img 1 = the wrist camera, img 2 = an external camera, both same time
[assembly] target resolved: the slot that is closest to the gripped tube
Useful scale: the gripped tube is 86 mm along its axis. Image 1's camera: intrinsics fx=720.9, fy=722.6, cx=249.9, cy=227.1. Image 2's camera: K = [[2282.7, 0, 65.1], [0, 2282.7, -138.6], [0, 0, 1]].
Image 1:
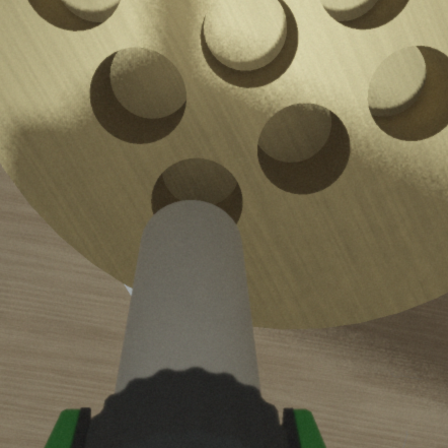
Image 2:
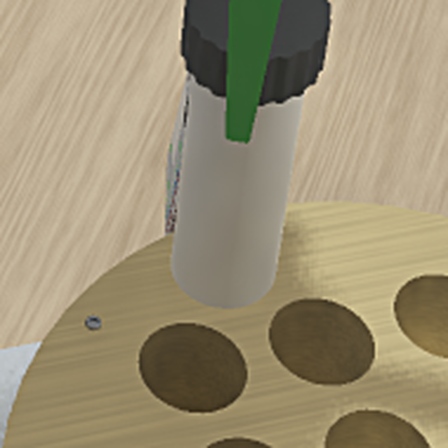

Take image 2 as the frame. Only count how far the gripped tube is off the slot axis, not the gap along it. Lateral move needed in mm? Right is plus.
-0.9 mm
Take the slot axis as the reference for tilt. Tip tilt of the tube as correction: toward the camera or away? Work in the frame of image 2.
As correction, the tip should be tilted 2° toward the camera.
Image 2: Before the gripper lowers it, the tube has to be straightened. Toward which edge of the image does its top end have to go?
Right
